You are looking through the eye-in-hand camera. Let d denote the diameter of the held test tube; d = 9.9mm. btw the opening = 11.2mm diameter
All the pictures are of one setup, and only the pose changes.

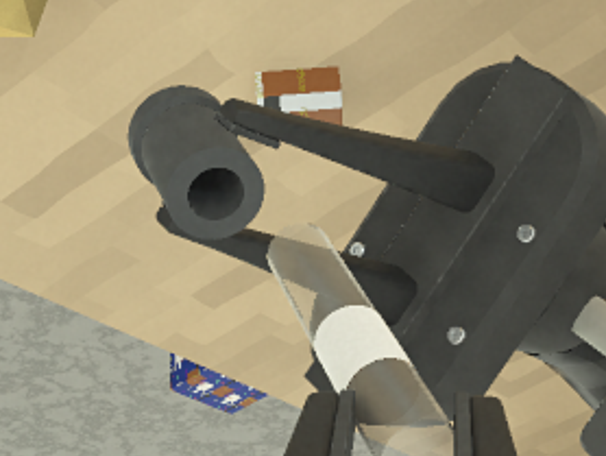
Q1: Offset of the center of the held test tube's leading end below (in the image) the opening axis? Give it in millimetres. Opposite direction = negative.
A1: -13
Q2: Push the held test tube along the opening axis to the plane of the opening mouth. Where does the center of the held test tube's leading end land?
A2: (216, 131)

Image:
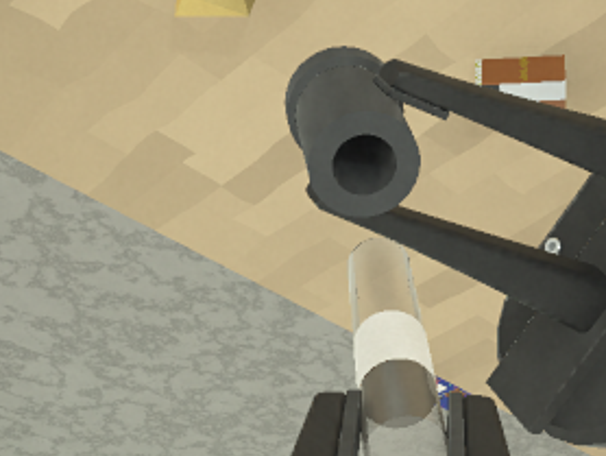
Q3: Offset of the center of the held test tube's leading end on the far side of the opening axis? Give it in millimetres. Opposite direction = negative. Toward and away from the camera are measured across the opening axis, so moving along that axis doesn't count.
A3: 7
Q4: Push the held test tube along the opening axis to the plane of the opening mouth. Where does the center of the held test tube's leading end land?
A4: (360, 205)

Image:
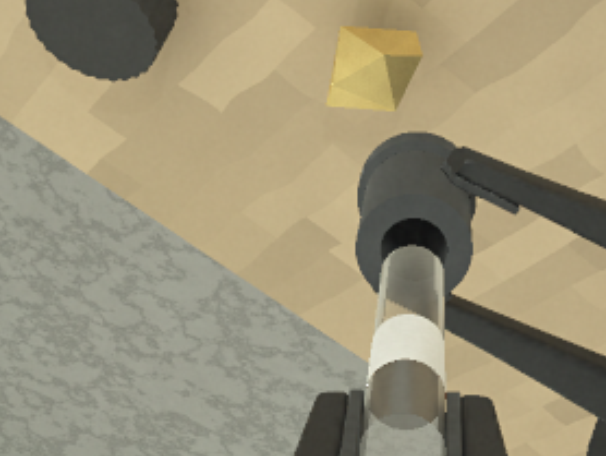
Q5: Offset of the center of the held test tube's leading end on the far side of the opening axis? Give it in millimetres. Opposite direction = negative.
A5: 0
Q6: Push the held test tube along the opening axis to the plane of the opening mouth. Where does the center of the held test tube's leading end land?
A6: (413, 249)

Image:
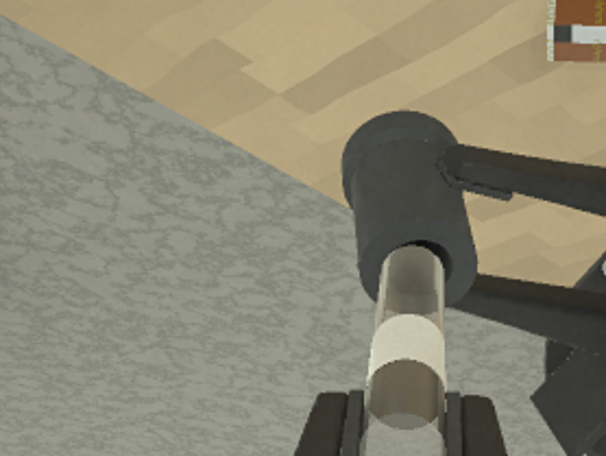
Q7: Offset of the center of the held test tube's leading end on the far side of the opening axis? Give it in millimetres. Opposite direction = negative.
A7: -3
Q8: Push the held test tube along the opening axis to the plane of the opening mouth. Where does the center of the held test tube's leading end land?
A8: (409, 252)

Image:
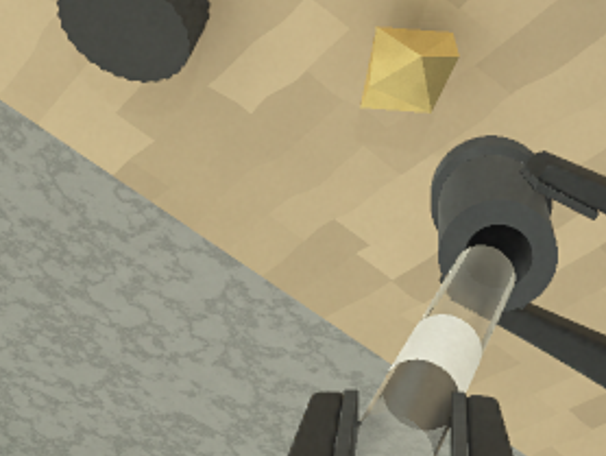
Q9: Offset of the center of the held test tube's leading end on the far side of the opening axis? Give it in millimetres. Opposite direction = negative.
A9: 0
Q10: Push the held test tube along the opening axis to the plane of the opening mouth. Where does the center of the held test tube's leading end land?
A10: (483, 256)
